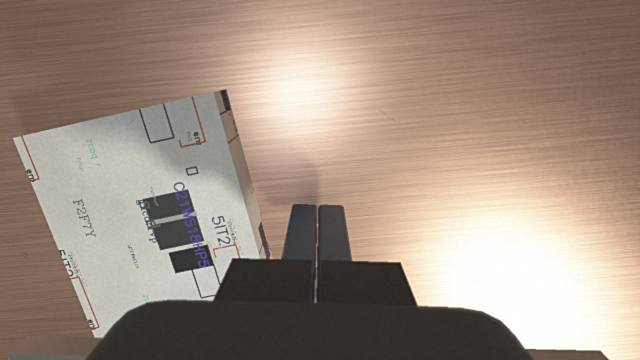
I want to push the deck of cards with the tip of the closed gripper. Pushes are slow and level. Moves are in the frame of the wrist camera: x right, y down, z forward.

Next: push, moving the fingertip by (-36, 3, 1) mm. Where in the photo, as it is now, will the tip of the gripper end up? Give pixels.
(216, 231)

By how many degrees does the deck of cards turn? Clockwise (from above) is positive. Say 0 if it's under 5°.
0
